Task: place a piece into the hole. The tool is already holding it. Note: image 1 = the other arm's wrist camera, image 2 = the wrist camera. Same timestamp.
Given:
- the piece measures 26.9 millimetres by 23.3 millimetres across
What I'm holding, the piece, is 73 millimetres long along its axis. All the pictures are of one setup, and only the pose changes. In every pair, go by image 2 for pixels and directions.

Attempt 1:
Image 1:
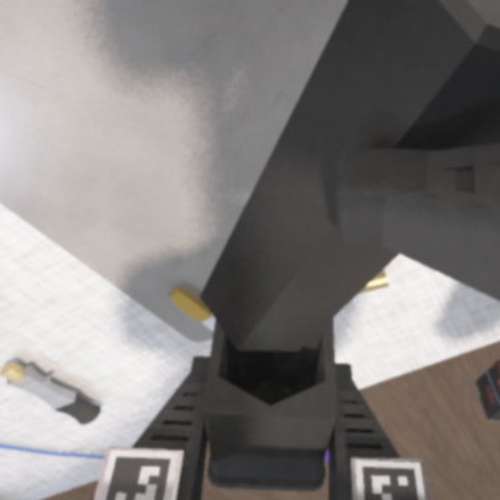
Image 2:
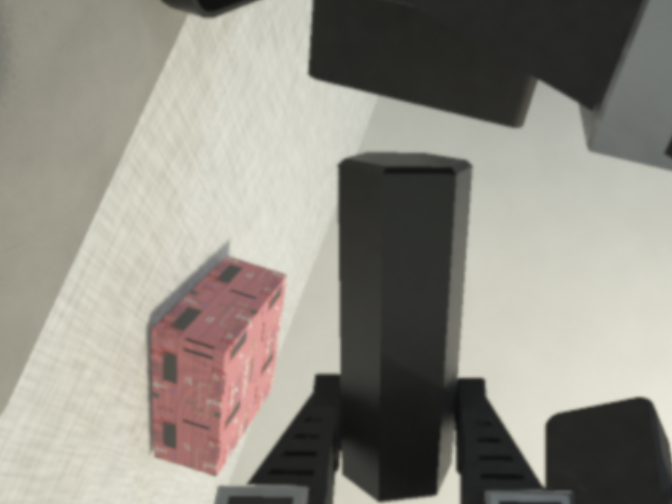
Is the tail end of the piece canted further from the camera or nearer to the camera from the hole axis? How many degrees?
Nearer, 20 degrees
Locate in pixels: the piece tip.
(406, 158)
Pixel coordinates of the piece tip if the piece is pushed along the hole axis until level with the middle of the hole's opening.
(425, 62)

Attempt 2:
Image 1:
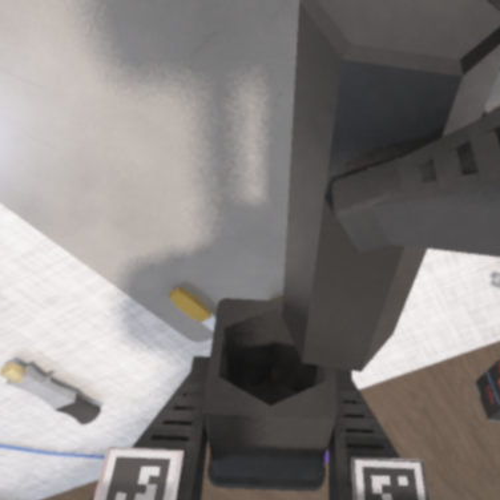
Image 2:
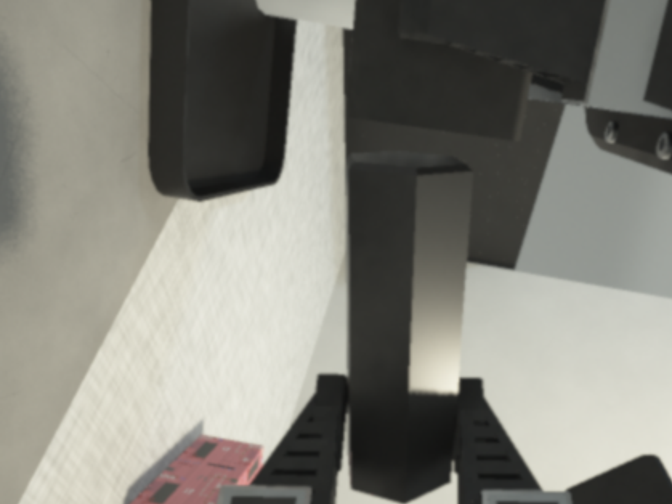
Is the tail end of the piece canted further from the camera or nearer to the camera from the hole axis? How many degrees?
Further, 1 degree
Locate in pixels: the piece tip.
(406, 158)
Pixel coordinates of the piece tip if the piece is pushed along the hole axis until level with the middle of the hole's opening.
(410, 126)

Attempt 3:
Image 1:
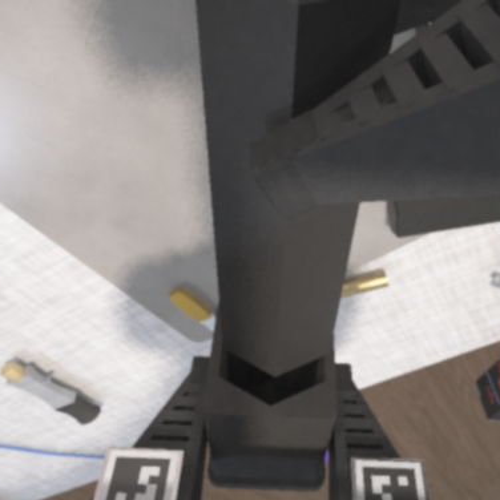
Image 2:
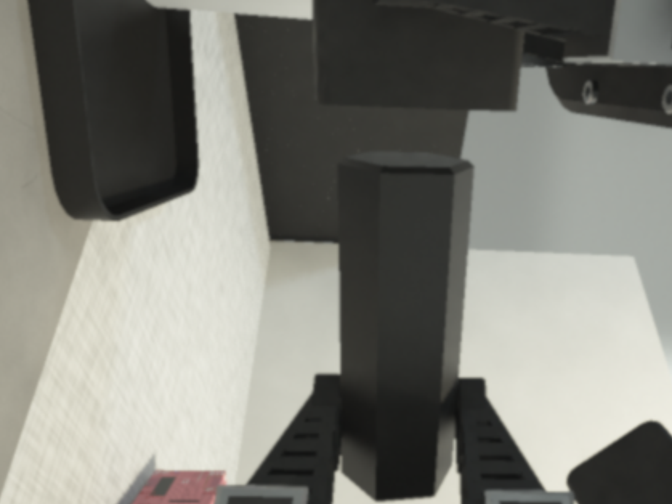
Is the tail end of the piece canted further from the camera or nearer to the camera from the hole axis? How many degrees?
0 degrees
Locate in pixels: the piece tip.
(407, 158)
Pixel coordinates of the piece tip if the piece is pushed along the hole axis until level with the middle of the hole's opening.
(409, 104)

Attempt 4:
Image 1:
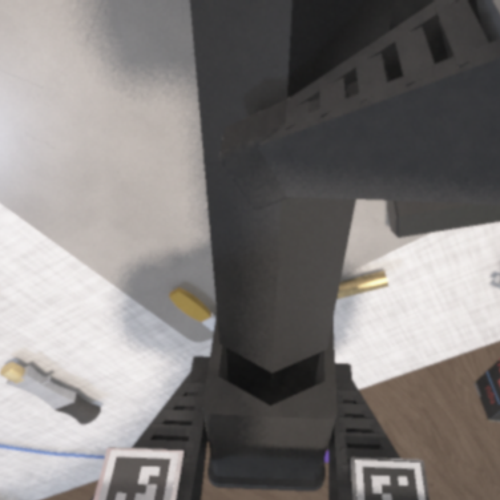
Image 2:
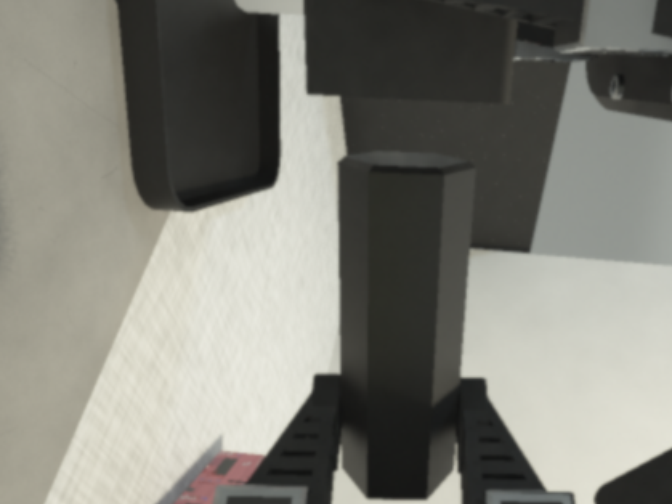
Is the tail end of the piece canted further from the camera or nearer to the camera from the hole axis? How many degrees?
0 degrees
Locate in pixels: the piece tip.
(406, 158)
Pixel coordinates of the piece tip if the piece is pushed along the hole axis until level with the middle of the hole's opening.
(408, 96)

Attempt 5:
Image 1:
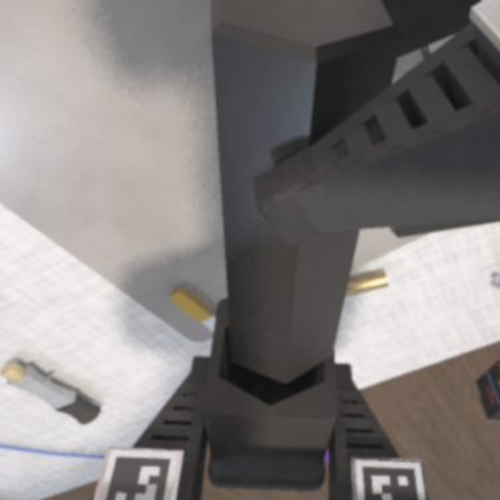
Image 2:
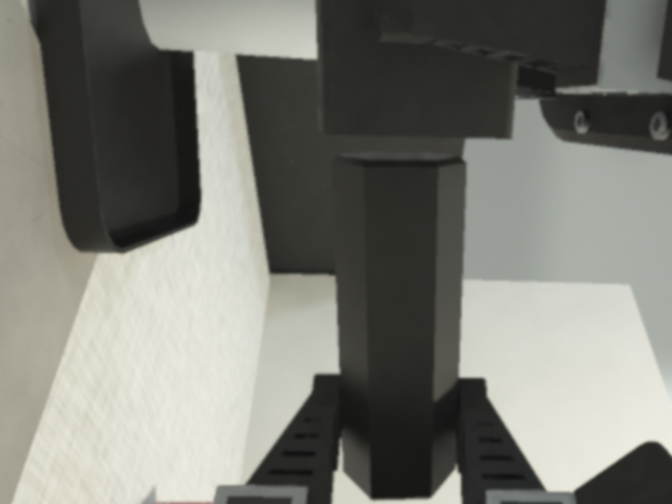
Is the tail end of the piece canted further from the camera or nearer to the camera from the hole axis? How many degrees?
0 degrees
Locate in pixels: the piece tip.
(399, 155)
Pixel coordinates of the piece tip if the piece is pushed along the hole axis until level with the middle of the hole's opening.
(399, 133)
